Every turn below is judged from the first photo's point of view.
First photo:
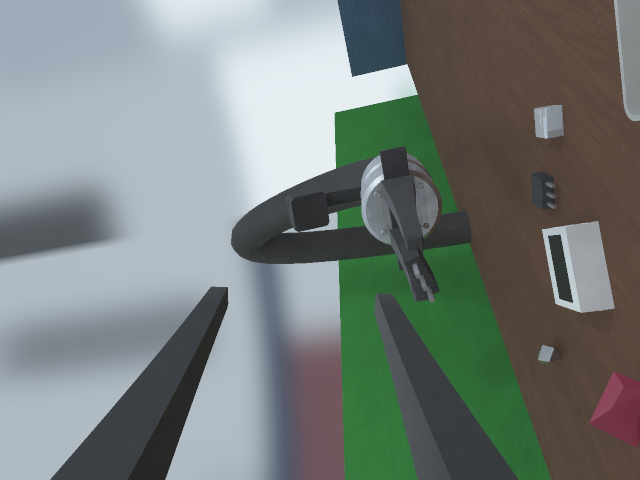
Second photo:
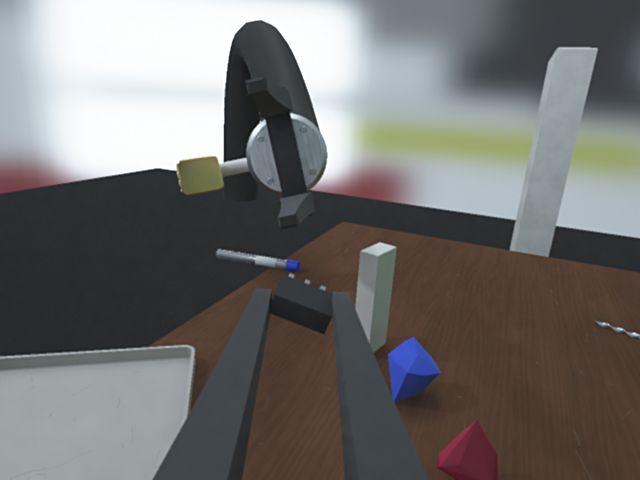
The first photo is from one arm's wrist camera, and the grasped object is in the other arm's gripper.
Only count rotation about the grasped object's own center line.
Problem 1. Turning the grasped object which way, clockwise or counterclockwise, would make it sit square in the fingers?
Clockwise
